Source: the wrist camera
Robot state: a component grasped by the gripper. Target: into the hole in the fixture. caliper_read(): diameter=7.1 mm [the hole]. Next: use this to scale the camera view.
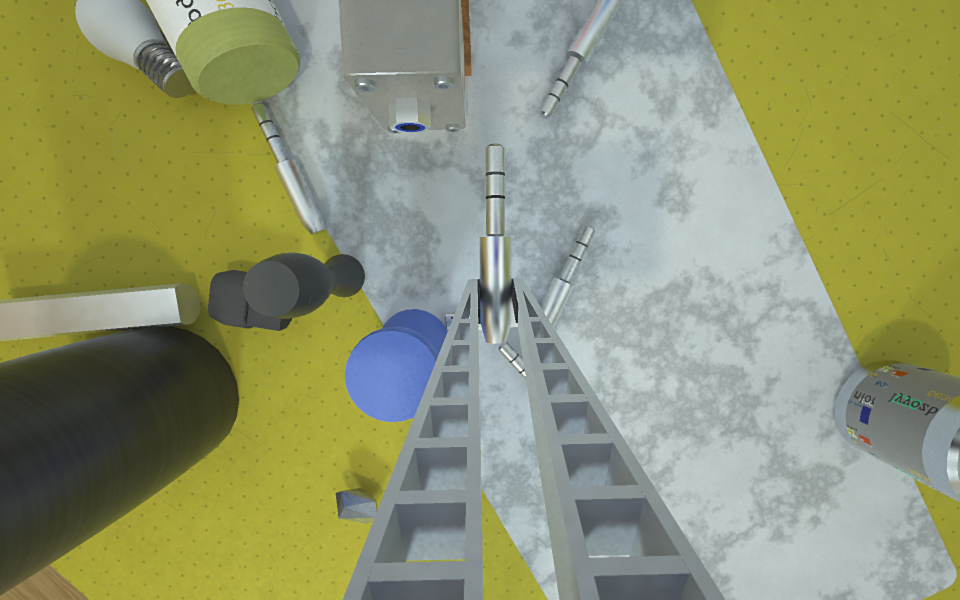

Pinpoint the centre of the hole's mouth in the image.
(410, 127)
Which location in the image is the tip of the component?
(495, 145)
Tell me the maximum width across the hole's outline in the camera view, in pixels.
20
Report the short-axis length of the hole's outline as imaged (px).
6
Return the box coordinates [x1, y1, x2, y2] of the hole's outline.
[400, 124, 420, 130]
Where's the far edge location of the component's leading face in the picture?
(494, 147)
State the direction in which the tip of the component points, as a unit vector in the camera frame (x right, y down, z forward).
[-0.01, -1.00, -0.10]
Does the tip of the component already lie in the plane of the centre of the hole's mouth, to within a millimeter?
no
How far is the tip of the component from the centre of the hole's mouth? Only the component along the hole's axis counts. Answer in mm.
10 mm
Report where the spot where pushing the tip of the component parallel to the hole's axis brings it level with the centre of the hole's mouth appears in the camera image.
(494, 115)
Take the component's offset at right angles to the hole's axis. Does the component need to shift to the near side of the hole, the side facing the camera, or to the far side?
far
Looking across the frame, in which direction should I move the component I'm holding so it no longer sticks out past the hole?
To the left.
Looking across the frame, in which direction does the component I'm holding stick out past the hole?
To the right.
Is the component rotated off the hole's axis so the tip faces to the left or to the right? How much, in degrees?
1° right
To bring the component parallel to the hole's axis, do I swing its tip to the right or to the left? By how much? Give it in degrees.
1° left
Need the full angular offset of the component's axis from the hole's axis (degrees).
1
